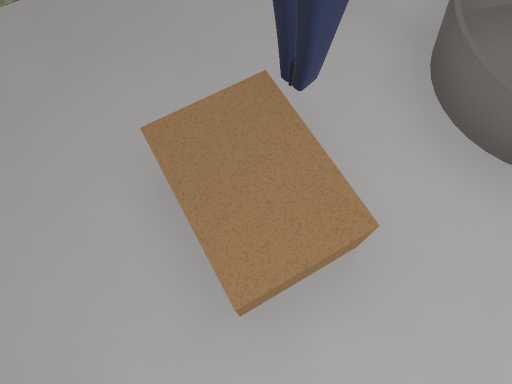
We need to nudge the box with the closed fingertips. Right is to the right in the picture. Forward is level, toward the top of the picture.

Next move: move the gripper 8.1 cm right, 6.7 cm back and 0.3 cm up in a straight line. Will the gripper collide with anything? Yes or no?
No
